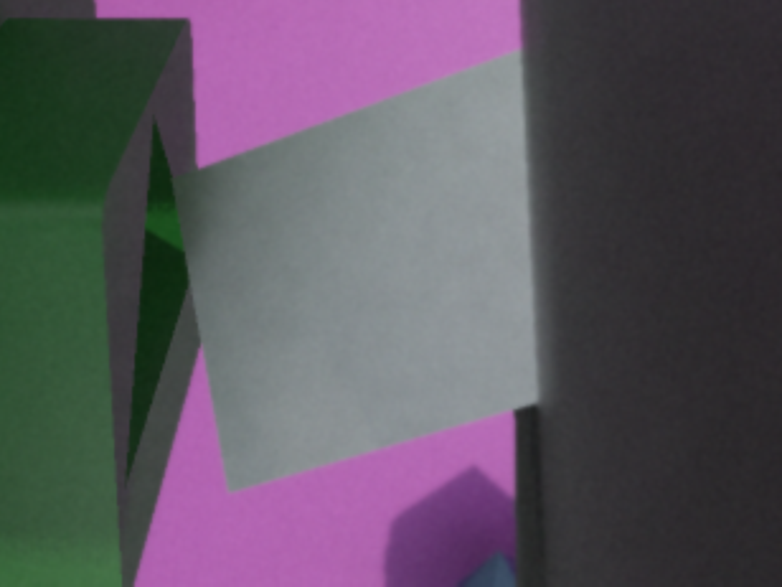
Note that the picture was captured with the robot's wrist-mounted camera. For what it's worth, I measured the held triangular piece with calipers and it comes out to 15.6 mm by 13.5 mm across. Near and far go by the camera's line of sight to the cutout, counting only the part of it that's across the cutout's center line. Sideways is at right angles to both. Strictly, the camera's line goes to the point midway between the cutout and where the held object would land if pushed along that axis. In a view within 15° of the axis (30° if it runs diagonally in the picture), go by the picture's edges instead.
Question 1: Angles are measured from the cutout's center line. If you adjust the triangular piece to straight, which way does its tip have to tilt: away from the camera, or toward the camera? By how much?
Toward the camera, 24 degrees
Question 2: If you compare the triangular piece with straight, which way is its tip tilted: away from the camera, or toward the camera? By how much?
Away from the camera, 24 degrees
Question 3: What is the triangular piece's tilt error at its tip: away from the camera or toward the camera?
The tip is off by 24° away from the camera.
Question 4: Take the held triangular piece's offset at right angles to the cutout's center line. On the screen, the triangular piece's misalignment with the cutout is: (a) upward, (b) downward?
(b) downward
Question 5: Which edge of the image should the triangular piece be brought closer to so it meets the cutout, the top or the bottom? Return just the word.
top
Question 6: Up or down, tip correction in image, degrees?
Up 15°
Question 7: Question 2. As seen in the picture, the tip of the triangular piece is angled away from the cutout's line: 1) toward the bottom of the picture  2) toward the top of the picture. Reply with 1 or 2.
1
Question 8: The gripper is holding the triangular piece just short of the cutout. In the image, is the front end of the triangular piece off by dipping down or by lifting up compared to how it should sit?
down
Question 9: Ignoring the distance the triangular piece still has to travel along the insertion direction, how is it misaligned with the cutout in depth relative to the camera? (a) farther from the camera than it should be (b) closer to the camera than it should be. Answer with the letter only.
b
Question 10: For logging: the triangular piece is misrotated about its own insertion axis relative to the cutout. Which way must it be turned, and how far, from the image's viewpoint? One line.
counterclockwise 3 degrees
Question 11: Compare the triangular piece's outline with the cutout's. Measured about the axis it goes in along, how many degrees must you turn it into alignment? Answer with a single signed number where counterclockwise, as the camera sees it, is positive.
+3 degrees
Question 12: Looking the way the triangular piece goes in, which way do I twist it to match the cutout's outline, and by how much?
Counterclockwise, 3°
